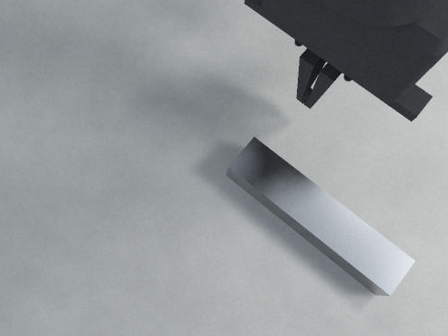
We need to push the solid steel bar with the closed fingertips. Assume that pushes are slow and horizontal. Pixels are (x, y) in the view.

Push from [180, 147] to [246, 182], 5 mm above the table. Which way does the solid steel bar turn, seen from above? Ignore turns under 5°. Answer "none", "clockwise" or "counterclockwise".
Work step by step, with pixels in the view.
In the view, it goes mostly right.
The center of mass is at [314, 215].
The push's line passes through the center of mass.
Pushing right, through the center of mass, slides it with almost no turn.
Answer: none
